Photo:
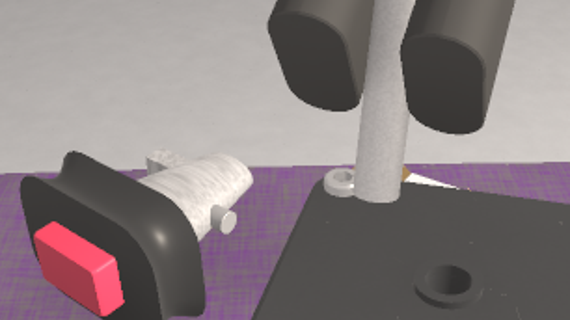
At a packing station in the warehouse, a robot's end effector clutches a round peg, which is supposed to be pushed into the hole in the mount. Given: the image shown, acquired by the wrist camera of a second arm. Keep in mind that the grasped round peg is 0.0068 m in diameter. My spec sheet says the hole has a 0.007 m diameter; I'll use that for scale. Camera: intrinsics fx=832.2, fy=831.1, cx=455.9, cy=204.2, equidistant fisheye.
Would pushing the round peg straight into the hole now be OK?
Not yet. Tilt the round peg's back end 3 degrees to the left and 12 degrees nearer to the camera, pivoting on its tip. Shift the round peg 11.6 mm to the right and 3.4 mm nearer to the camera. Then push it straight in.

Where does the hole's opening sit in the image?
[448, 279]

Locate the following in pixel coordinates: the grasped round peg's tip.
[375, 193]

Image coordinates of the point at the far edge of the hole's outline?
[449, 265]

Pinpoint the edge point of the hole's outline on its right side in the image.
[472, 281]

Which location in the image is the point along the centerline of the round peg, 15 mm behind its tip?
[388, 93]

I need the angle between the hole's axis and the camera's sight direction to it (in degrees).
51 degrees

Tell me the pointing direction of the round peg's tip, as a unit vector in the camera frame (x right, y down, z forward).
[-0.14, 0.92, 0.37]

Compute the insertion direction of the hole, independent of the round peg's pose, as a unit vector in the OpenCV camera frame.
[-0.09, 0.83, 0.56]

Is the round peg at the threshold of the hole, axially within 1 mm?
no

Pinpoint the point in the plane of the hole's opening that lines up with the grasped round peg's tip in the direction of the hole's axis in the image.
[373, 259]

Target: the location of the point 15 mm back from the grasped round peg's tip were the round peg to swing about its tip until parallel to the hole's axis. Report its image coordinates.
[380, 100]
